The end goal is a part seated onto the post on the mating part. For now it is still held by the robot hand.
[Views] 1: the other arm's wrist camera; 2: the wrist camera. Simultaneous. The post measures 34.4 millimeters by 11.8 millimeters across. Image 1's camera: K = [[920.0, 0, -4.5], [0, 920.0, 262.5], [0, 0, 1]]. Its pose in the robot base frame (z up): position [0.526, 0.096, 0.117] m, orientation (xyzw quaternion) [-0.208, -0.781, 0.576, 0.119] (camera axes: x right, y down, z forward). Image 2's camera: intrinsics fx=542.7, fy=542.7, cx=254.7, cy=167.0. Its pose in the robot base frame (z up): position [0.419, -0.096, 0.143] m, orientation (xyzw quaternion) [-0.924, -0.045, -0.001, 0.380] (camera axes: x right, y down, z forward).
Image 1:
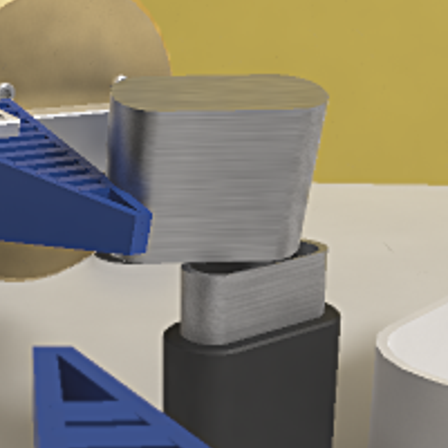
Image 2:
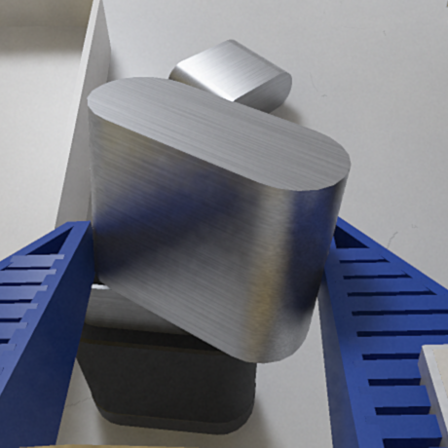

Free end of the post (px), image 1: (255, 256)
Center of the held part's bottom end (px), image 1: (198, 240)
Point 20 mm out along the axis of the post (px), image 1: (258, 159)
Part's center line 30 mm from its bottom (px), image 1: (217, 102)
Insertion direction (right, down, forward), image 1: [0.05, 0.95, 0.31]
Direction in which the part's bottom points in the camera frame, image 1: [0.00, 0.85, 0.53]
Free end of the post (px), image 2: (154, 265)
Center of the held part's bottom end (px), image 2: (198, 289)
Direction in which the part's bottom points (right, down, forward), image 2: [-0.12, 0.84, 0.52]
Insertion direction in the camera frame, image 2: [-0.04, 0.70, 0.71]
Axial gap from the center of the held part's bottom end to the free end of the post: 0.36 cm
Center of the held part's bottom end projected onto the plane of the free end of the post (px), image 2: (199, 300)
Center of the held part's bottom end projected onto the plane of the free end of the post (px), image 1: (198, 257)
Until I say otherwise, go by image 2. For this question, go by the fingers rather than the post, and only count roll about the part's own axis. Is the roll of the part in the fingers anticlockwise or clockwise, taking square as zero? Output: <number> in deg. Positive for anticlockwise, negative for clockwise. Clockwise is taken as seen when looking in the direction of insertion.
-29
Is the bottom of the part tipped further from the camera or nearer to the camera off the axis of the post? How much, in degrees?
Nearer, 12°
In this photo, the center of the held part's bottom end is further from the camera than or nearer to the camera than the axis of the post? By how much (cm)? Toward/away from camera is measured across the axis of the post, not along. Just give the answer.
Nearer, 0.88 cm
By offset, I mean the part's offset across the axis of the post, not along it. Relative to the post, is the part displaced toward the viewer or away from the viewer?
Toward the viewer
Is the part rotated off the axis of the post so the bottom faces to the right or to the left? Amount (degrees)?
Left, 8°
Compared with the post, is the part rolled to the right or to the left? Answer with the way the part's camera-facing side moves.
Left
